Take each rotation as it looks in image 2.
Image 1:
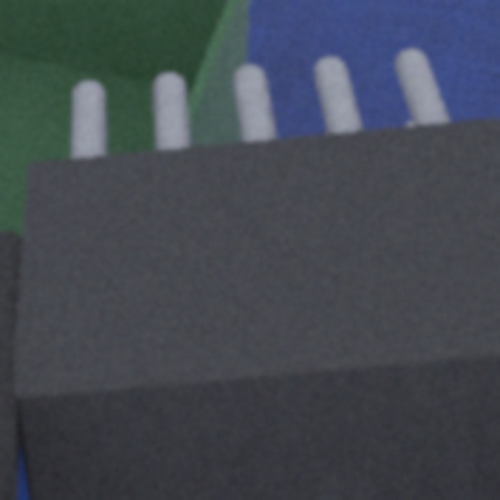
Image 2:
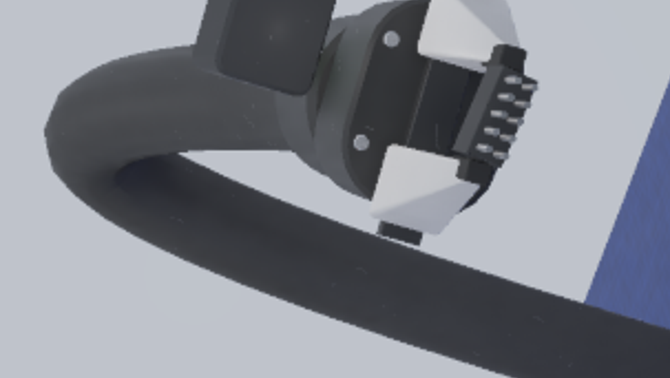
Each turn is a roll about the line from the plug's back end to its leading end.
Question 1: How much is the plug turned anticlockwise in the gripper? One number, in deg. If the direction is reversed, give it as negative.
-7
